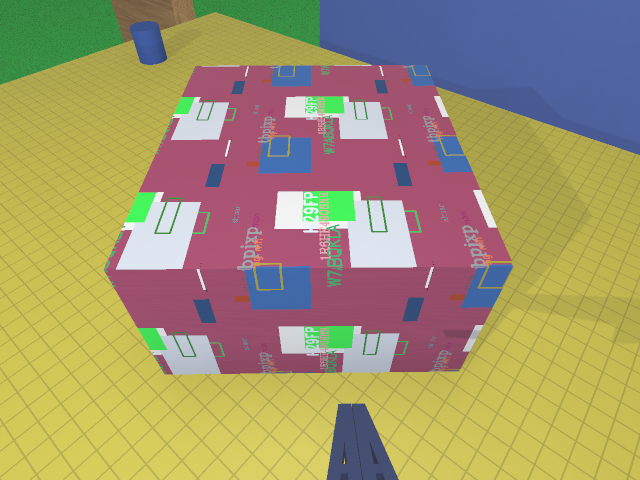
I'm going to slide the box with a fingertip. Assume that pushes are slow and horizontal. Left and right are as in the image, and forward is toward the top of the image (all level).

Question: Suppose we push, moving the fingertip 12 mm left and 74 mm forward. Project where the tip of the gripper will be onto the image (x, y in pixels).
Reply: (314, 236)

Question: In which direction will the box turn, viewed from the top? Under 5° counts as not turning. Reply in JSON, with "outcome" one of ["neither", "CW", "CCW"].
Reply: {"outcome": "neither"}

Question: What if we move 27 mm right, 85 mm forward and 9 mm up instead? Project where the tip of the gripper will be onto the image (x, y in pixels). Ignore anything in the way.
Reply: (406, 202)

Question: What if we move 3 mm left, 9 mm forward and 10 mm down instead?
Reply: (339, 395)
